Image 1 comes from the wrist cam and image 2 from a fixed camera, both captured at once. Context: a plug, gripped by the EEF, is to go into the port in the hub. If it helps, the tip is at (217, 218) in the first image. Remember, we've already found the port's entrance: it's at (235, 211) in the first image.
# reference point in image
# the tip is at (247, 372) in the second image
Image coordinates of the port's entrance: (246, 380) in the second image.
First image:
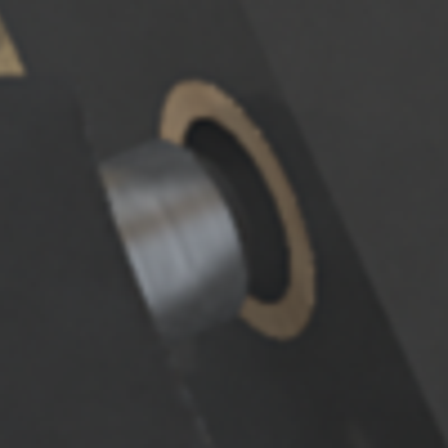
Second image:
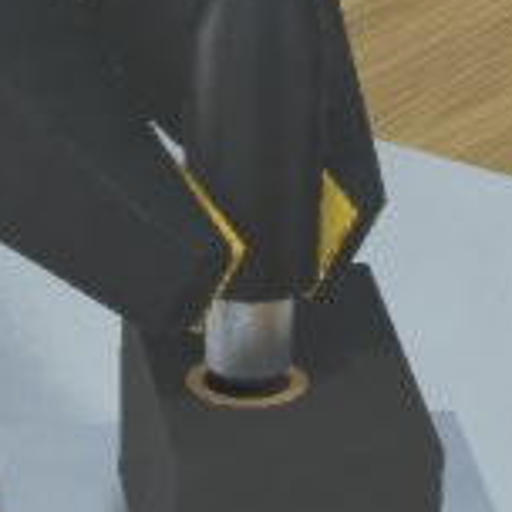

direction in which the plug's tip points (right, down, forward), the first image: [0.87, -0.38, 0.31]
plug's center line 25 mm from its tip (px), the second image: (252, 196)
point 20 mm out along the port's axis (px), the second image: (250, 240)
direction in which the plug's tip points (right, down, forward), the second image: [-0.09, 0.90, 0.42]
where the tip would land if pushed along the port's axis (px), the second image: (246, 380)
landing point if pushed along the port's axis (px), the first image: (235, 211)
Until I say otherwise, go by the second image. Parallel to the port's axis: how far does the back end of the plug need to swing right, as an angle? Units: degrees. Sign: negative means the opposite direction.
-0.1
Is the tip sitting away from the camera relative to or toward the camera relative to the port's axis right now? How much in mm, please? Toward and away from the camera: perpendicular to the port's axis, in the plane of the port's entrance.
0.0 mm
